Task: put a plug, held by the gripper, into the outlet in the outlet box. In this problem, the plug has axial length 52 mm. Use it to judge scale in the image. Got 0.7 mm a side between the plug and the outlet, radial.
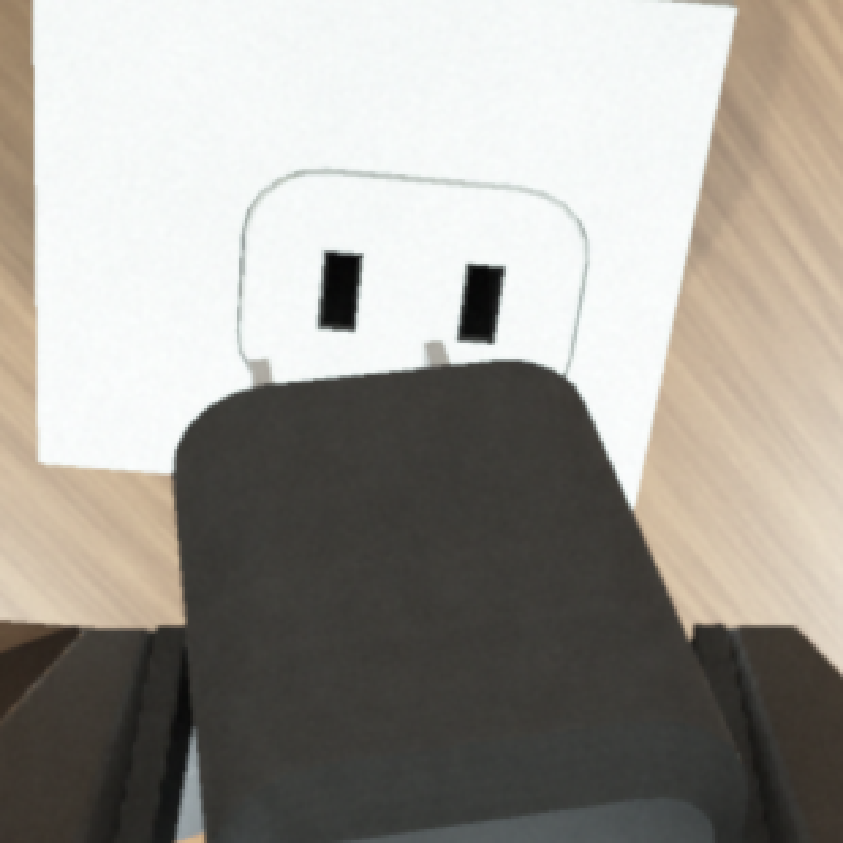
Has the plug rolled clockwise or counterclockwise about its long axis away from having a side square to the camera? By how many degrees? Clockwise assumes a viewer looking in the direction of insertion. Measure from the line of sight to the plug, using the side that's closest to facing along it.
Clockwise, 9.4 deg

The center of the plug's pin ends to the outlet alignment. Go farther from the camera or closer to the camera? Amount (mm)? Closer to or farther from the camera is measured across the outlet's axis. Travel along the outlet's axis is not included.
Farther, 10 mm

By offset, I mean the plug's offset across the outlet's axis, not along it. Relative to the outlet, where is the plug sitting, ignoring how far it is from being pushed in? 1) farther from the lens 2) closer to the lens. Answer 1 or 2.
2

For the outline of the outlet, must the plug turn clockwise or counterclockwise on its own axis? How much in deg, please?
Clockwise, 6.4 deg

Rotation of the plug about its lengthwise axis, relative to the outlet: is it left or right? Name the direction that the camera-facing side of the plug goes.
Left

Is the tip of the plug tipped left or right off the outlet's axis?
Left

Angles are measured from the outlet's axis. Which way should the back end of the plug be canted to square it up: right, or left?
It should be canted left.

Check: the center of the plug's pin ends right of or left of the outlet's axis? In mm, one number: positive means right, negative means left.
-5

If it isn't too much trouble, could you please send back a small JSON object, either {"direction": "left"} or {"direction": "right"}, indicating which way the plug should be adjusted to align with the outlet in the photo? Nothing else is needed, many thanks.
{"direction": "right"}

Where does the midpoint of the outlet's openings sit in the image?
[410, 298]

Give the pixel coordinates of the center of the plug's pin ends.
[347, 382]

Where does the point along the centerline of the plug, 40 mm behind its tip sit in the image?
[447, 793]

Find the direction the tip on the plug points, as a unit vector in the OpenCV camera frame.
[-0.17, -0.52, 0.84]

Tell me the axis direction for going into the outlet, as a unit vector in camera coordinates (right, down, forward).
[0.01, -0.52, 0.86]

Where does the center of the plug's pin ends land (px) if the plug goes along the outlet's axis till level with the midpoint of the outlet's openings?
[360, 200]
